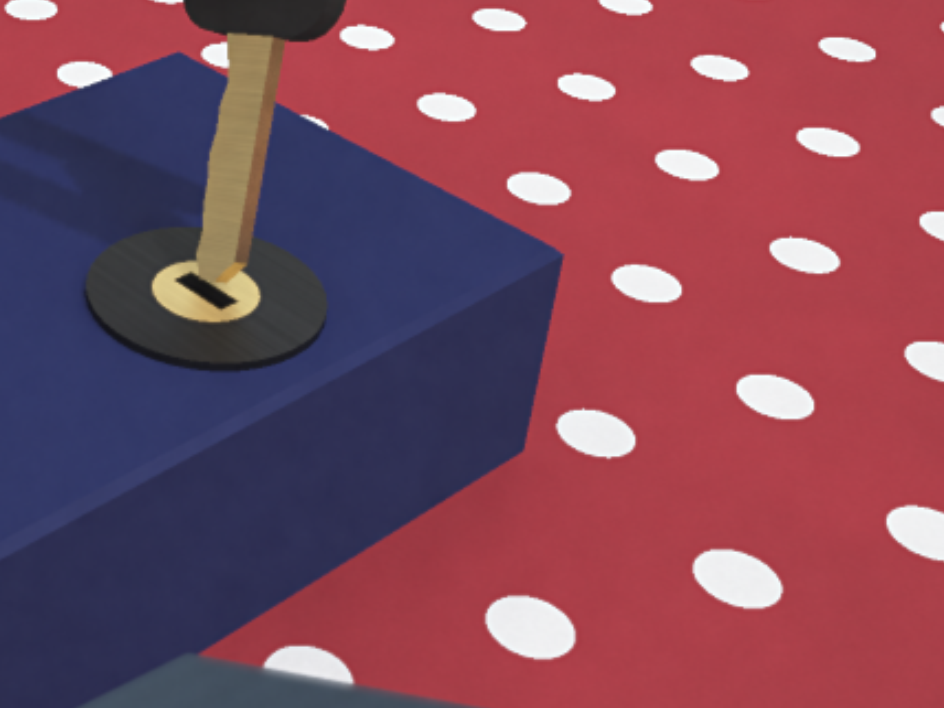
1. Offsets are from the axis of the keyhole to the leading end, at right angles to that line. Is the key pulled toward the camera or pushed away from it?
pushed
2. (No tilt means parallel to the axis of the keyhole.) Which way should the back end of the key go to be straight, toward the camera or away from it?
Toward the camera, by 32°.
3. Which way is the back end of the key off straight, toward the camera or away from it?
Away from the camera, by 32°.
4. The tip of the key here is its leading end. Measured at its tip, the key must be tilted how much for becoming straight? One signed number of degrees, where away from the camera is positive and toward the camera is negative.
+32°
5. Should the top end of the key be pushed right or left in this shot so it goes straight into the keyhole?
Left.
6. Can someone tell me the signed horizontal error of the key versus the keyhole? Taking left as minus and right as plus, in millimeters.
+1 mm
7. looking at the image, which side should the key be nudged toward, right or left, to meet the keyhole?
left
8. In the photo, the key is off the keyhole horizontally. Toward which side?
The right side
